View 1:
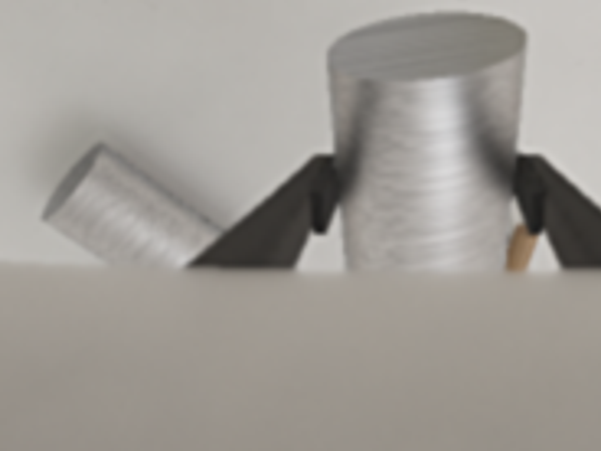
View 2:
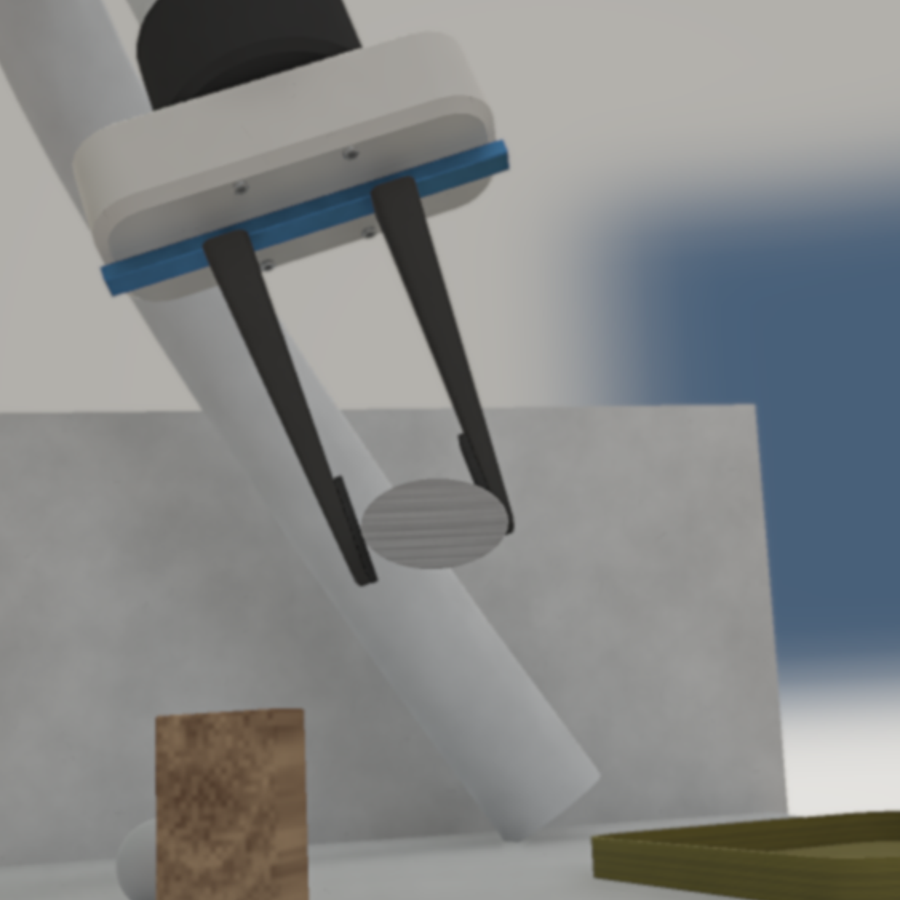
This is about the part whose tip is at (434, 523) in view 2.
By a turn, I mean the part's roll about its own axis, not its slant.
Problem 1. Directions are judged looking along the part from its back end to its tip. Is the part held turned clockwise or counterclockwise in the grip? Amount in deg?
17° counterclockwise
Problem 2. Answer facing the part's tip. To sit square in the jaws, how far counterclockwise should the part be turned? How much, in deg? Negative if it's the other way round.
+17
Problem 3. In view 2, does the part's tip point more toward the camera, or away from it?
Toward
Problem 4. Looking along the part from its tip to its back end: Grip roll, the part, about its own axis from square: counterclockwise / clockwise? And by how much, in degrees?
17° clockwise
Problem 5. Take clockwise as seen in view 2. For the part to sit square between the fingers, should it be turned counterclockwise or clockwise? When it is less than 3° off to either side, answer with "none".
Counterclockwise
